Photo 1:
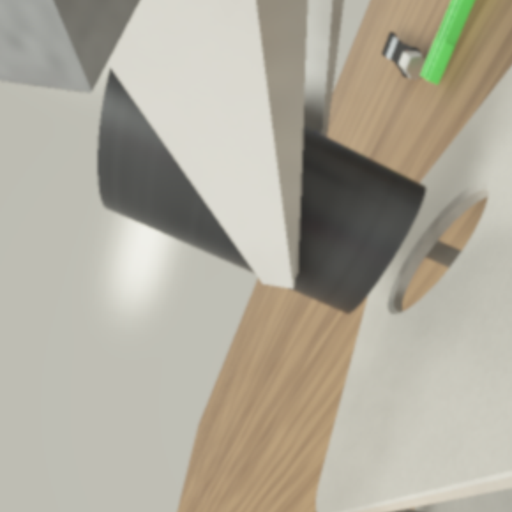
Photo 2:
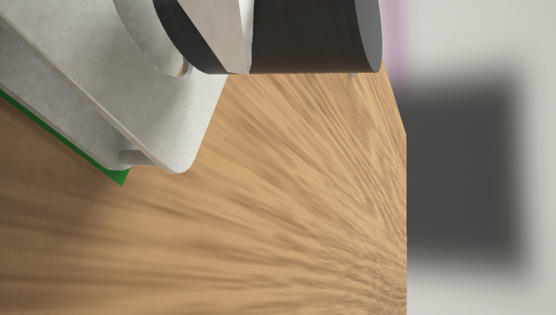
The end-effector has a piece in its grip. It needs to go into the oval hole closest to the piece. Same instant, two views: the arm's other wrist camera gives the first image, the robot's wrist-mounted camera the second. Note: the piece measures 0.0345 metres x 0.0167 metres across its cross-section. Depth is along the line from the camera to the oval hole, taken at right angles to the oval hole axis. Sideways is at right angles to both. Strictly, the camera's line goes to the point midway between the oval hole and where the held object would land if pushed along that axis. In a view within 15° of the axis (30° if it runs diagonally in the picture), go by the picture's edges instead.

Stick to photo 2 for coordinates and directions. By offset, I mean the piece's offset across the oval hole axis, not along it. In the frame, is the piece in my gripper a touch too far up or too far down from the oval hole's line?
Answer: down

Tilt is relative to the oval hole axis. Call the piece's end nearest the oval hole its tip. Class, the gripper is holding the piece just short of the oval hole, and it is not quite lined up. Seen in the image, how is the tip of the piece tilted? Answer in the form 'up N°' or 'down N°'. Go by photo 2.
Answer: up 2°

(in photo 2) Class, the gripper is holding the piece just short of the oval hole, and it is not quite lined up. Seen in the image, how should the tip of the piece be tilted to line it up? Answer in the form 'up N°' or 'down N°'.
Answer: down 2°

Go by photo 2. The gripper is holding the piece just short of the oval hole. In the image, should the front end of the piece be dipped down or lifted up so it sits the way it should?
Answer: down

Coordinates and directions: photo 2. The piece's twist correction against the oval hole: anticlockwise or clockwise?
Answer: The twist correction is clockwise.

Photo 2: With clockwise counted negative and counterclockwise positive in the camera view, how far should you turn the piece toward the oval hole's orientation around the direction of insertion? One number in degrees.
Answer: -5°

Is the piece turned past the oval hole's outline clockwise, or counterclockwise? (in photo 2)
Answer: counterclockwise

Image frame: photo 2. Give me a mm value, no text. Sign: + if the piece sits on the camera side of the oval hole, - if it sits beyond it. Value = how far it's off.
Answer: -4

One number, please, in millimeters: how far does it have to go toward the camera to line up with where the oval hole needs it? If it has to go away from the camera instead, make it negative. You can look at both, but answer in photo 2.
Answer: +4 mm
